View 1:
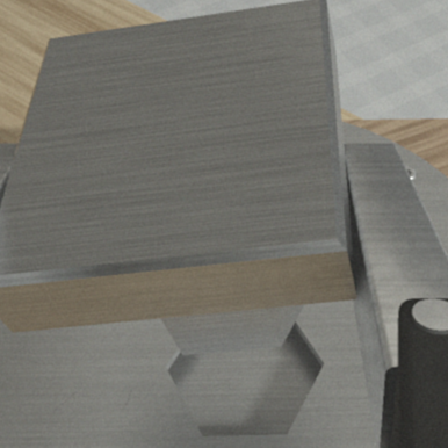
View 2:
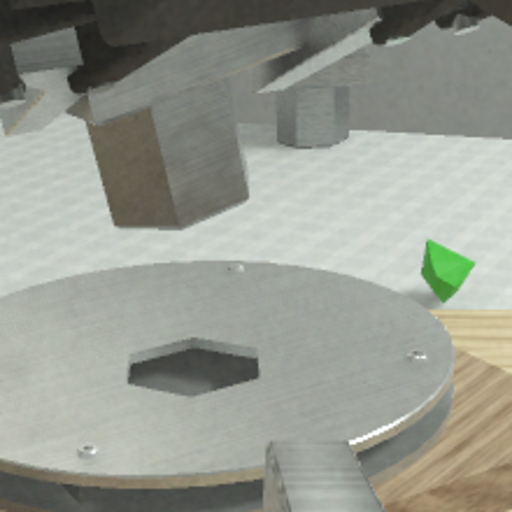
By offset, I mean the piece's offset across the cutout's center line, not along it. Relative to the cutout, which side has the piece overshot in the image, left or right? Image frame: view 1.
Left
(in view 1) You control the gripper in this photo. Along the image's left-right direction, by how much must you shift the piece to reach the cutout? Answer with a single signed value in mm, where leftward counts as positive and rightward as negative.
-0.8 mm
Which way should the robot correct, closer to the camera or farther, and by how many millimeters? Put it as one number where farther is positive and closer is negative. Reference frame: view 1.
+1.4 mm
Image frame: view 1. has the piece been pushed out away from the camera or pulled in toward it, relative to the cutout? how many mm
pulled in toward the camera, 1.4 mm
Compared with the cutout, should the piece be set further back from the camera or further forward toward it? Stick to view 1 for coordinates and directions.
Further back
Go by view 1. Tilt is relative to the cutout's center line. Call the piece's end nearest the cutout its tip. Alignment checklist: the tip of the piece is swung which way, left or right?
right
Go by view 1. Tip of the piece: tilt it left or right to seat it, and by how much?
Left by 11°
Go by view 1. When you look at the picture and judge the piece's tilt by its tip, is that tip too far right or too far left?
The tip is too far right.
